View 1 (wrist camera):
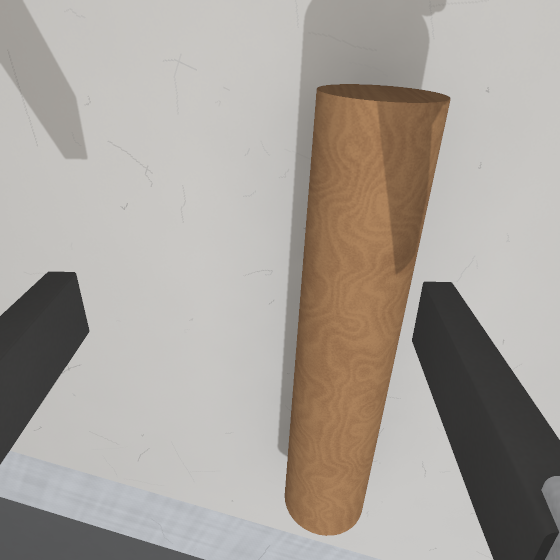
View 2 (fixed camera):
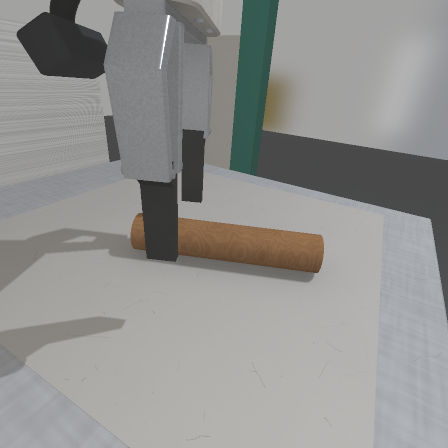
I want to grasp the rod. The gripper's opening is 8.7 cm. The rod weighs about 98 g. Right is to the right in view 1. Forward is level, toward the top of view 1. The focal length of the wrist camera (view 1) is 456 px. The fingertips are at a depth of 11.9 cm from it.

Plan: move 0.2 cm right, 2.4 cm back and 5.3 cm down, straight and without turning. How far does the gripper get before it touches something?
About 2.2 cm

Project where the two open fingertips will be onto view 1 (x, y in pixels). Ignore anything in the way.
(155, 283) and (380, 289)

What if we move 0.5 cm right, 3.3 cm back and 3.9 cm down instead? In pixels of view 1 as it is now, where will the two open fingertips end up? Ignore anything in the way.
(156, 322) and (392, 329)

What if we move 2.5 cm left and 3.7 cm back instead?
(28, 406) and (315, 415)
